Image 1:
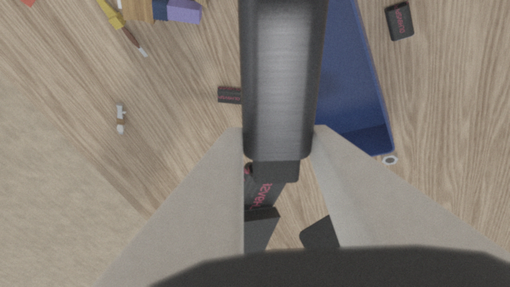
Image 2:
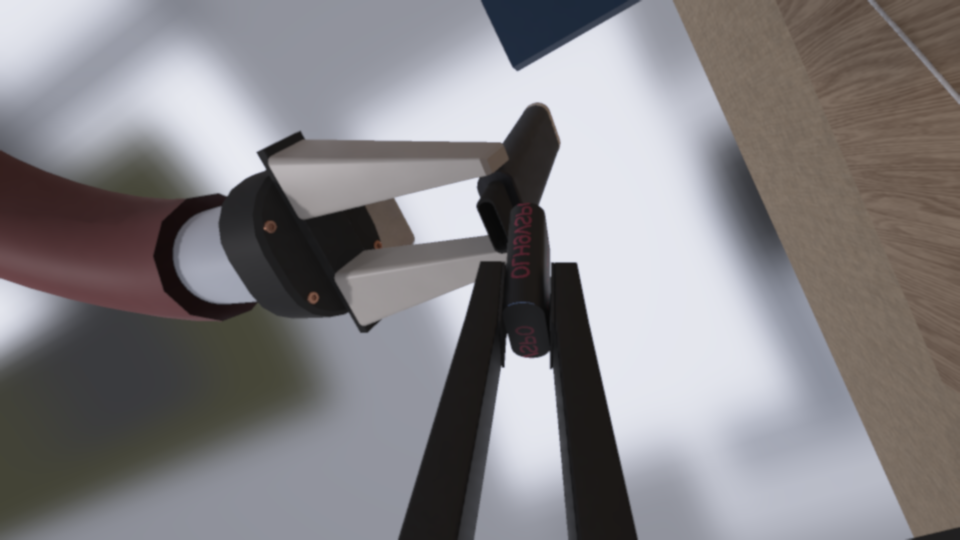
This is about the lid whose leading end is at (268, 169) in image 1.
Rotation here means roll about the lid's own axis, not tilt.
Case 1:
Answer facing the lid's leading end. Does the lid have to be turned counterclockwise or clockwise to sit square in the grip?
Counterclockwise
